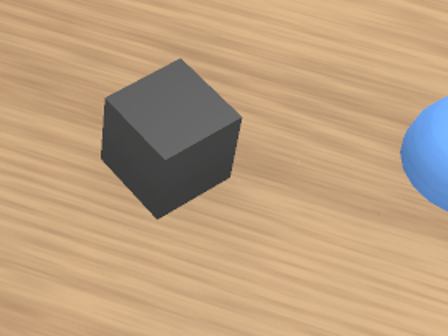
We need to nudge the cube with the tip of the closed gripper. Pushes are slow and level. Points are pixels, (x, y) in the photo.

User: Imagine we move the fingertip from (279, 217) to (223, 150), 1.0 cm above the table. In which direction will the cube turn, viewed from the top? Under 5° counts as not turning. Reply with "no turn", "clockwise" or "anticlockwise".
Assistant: anticlockwise
